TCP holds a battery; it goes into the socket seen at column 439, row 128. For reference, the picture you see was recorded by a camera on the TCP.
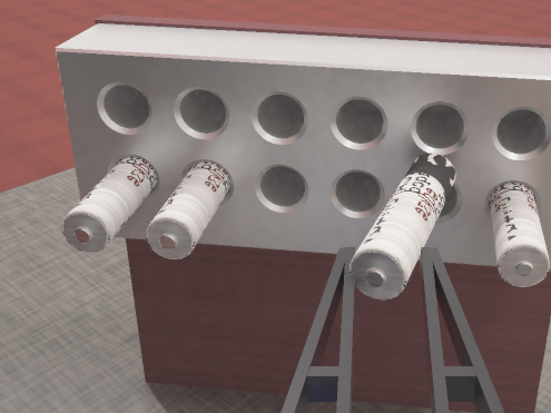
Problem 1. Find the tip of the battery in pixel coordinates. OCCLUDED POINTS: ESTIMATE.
(433, 173)
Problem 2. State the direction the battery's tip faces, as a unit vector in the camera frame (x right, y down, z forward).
[0.30, -0.37, 0.88]
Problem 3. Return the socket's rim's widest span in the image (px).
49
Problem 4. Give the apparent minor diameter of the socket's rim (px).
44
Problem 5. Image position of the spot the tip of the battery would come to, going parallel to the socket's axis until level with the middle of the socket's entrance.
(433, 169)
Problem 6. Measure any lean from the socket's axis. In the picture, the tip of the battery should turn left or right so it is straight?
left
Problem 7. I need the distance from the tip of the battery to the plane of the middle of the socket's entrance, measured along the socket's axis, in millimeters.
2.1
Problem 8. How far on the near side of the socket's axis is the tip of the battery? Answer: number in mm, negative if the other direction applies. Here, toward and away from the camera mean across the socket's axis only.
-10.3
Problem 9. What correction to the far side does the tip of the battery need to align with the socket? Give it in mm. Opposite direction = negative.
-10.3
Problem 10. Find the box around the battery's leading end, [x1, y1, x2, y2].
[412, 153, 455, 193]
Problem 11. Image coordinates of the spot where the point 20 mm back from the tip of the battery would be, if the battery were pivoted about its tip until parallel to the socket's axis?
(432, 217)
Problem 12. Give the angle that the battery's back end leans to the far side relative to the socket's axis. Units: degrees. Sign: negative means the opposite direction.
-2
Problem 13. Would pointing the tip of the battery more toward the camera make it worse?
No
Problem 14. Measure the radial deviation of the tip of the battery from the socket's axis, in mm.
10.4
